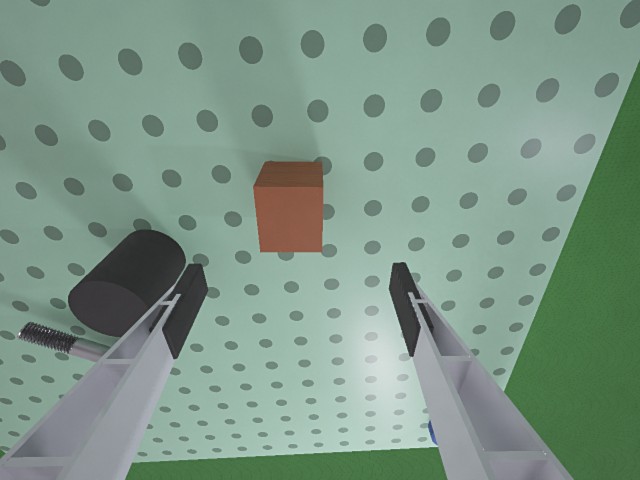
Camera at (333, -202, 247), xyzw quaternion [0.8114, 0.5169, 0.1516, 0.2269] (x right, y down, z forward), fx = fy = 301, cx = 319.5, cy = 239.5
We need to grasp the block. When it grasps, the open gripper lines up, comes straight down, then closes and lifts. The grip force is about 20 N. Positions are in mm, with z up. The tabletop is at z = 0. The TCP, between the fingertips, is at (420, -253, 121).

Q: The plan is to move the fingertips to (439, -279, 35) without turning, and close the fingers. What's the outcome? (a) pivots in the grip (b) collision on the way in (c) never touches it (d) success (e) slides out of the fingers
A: d

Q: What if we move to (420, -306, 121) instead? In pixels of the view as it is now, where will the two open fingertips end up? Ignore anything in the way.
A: (128, 308) and (301, 307)

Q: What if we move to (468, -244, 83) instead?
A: (273, 287) and (411, 287)
